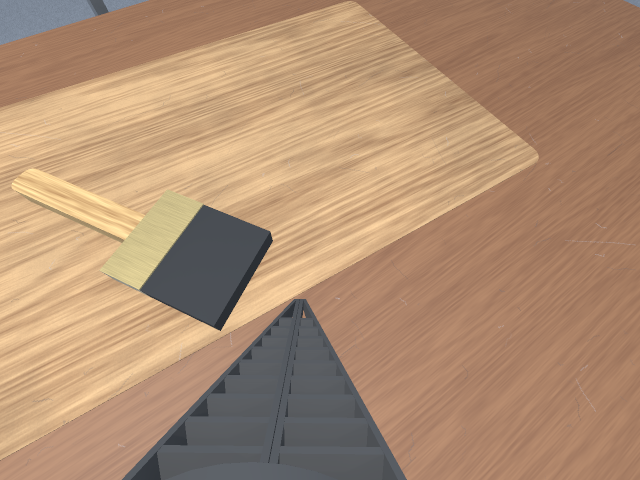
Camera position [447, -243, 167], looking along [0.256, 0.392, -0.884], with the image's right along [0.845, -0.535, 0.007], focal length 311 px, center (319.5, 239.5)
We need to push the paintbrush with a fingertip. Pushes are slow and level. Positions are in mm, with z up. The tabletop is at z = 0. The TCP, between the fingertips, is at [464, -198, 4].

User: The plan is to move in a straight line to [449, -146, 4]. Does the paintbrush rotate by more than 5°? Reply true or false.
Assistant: true
